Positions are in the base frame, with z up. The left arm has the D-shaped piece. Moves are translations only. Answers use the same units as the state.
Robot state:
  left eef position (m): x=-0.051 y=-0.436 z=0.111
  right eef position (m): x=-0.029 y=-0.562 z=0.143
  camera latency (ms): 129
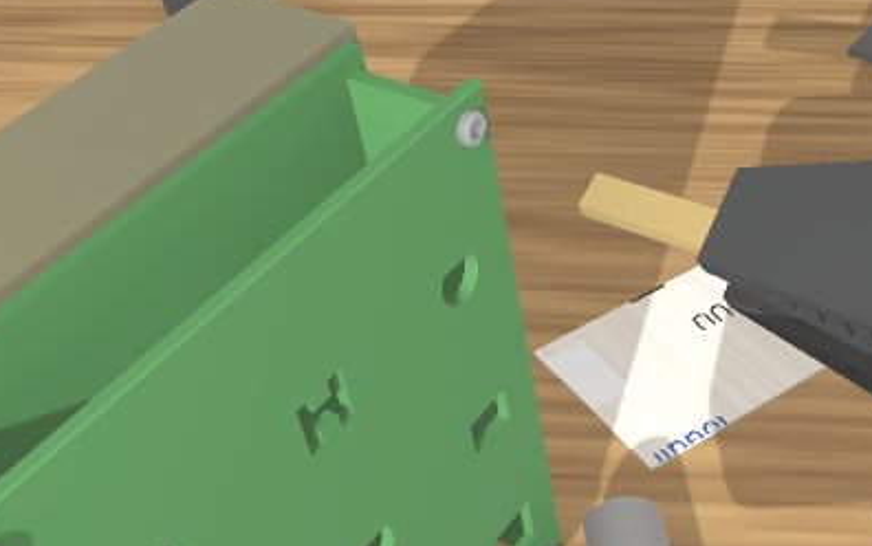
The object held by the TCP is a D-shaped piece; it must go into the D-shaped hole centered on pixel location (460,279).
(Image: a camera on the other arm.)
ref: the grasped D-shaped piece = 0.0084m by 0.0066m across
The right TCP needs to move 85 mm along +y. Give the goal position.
x=-0.029 y=-0.477 z=0.143
